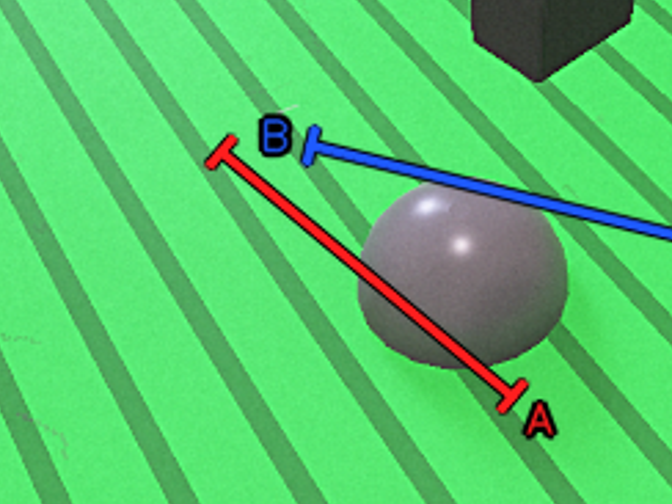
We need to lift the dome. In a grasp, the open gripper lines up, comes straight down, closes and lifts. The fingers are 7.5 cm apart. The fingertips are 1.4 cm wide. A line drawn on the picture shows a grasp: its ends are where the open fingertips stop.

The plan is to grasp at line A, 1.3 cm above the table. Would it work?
No.
